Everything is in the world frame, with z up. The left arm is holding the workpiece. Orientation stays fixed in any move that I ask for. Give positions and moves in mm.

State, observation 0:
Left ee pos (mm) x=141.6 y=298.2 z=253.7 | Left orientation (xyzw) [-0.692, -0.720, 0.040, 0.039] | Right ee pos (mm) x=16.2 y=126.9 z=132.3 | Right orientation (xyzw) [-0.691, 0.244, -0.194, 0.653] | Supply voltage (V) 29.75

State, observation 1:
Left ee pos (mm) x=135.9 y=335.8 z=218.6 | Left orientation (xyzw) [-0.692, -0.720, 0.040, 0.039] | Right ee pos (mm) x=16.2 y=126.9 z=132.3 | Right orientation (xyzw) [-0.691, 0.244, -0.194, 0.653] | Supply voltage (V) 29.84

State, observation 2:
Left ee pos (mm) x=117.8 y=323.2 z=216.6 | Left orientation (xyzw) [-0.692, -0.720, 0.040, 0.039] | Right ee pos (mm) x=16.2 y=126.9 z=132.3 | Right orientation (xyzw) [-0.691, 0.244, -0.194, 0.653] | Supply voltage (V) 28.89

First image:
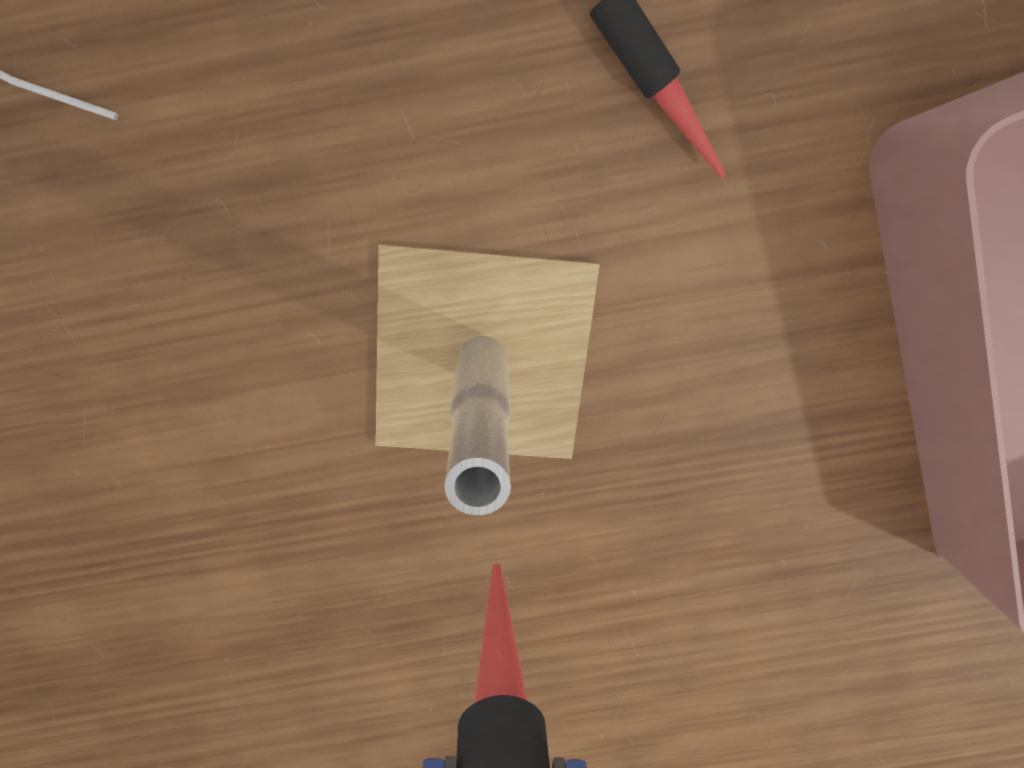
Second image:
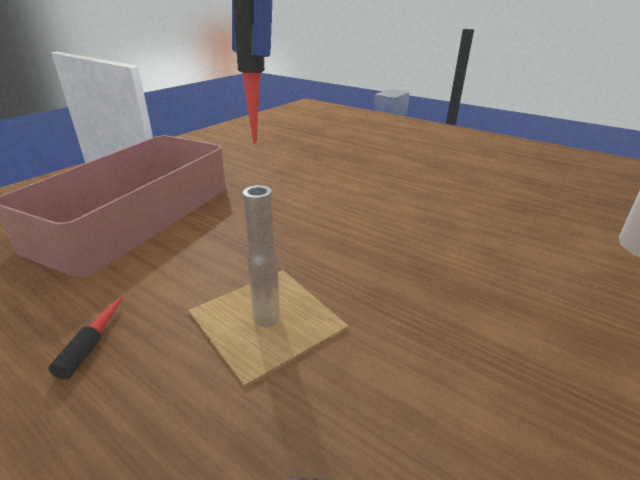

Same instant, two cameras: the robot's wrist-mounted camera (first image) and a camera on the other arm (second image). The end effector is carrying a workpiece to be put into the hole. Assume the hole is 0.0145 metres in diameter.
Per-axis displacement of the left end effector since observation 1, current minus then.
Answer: x=-18.1 y=-12.6 z=-2.0

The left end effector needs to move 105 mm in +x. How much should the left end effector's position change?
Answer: x=105.0 y=0.0 z=0.0
